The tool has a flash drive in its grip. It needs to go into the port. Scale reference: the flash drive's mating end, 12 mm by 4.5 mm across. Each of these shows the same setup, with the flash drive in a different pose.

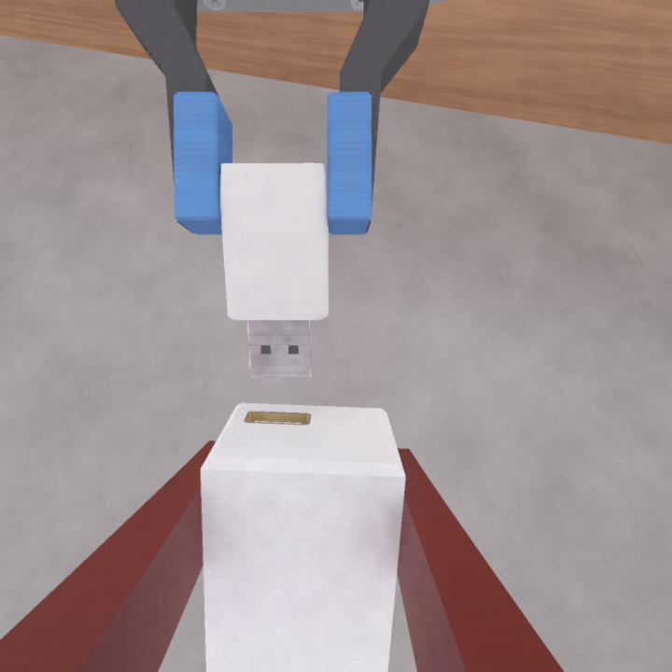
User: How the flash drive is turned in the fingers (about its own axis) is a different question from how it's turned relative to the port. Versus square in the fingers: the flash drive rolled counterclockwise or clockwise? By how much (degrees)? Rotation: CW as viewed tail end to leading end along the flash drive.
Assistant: 0°

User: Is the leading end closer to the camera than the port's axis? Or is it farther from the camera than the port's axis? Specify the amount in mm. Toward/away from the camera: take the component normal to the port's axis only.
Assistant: 1.3 mm closer

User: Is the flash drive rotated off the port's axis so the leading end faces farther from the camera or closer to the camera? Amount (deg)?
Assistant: 1° farther
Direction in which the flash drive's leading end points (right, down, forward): [0.00, 0.97, 0.26]

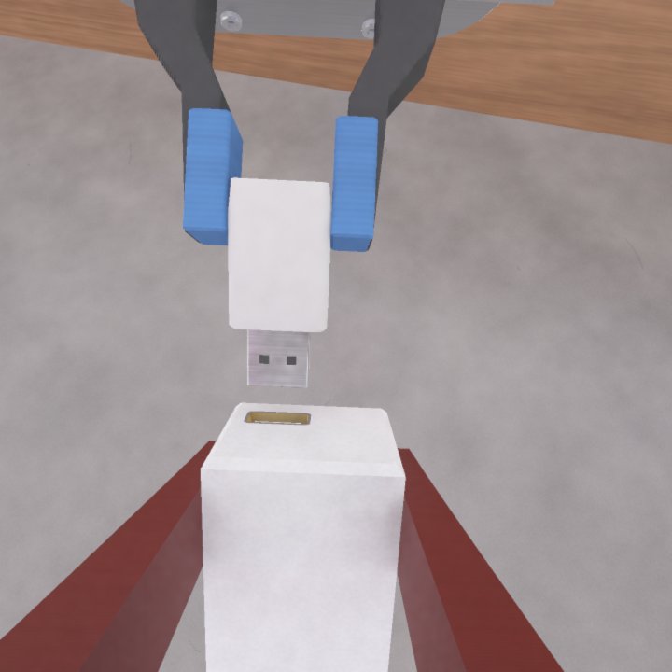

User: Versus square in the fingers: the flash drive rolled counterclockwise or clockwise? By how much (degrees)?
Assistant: 0°

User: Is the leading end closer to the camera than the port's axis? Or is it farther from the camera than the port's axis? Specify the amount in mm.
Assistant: 0.0 mm

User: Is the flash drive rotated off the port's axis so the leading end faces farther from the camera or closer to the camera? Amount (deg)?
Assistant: 0°
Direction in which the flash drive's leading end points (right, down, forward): [-0.05, 0.97, 0.23]

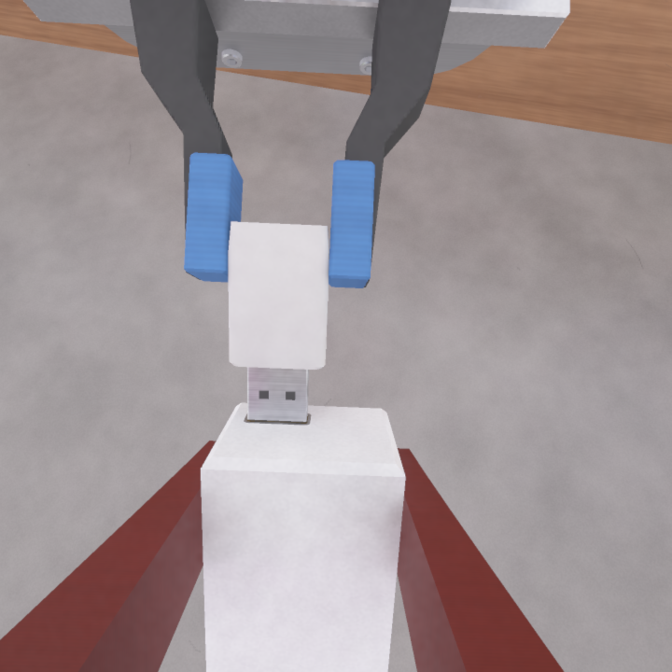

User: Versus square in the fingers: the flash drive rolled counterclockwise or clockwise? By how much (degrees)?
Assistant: 0°

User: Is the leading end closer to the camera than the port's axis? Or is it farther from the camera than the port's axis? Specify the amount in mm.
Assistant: 0.0 mm

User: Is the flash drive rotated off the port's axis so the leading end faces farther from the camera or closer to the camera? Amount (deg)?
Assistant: 0°
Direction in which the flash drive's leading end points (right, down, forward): [-0.04, 0.97, 0.23]

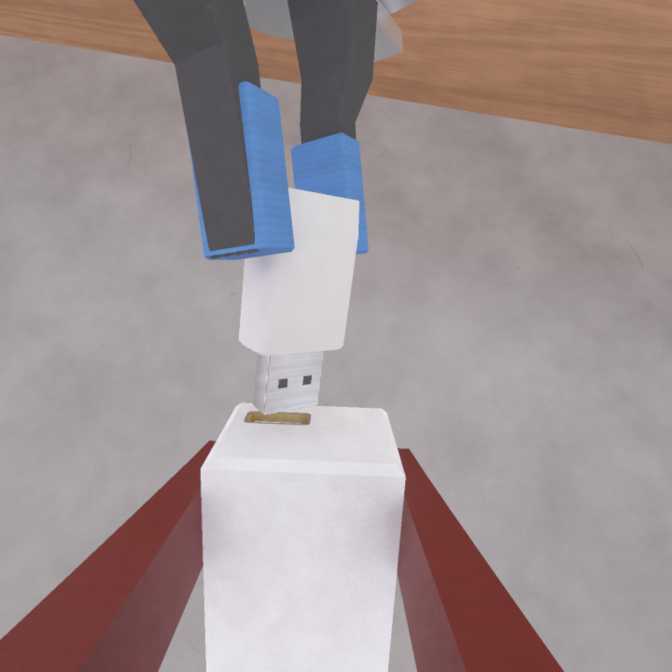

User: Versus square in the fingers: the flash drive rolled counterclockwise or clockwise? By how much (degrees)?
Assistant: 24° clockwise

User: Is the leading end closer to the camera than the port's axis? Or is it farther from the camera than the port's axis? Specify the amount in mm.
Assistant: 6.6 mm closer

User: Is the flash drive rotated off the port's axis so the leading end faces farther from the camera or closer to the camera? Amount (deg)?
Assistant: 1° farther
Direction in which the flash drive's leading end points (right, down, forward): [-0.13, 0.96, 0.24]

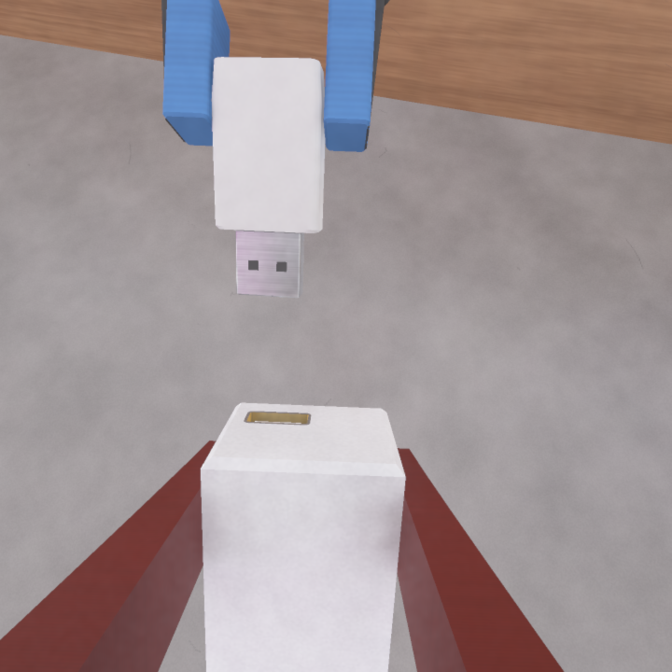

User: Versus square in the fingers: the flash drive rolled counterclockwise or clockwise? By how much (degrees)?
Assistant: 4° clockwise

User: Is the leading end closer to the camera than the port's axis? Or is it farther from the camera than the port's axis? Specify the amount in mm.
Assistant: 0.6 mm closer

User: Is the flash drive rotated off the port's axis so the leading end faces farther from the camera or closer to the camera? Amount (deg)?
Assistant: 2° farther
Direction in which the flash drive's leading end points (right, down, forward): [-0.04, 0.96, 0.27]

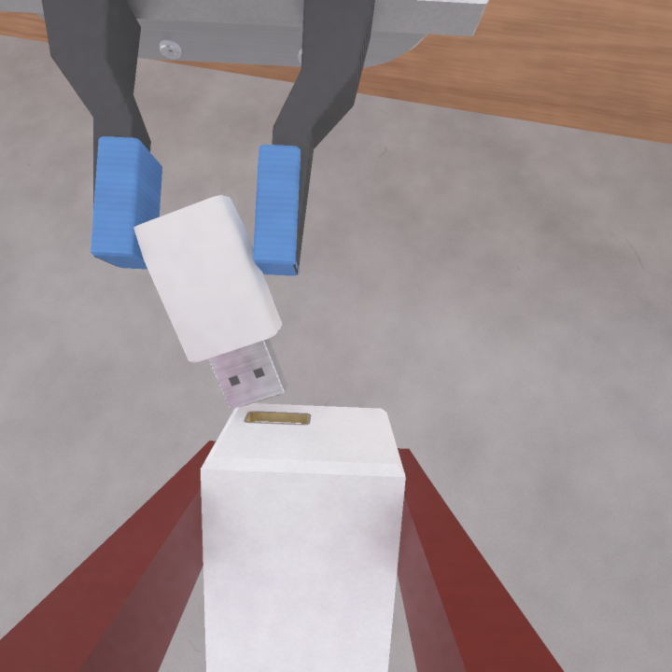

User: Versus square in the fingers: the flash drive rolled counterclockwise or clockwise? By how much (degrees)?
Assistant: 3° clockwise
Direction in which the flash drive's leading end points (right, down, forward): [0.33, 0.92, 0.22]

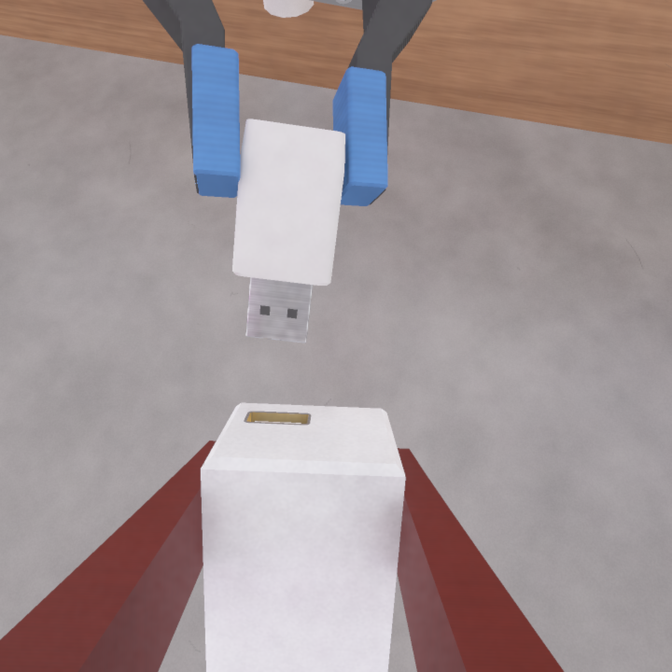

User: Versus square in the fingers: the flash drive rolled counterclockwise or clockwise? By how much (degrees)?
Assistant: 12° clockwise

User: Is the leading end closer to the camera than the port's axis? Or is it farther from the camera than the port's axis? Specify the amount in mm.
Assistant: 1.4 mm farther

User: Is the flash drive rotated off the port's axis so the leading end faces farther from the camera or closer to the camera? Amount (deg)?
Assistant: 1° farther
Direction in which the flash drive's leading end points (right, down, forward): [-0.12, 0.96, 0.23]

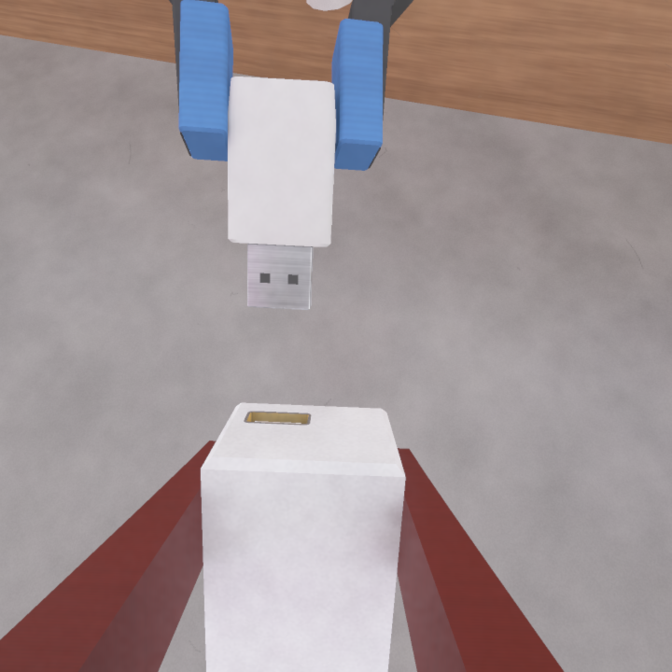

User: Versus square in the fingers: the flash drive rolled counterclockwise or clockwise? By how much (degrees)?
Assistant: 8° clockwise

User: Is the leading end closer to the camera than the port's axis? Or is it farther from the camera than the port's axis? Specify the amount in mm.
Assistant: 0.0 mm

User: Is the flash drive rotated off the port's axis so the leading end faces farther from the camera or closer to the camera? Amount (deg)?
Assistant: 0°
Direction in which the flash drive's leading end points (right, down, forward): [-0.05, 0.97, 0.23]
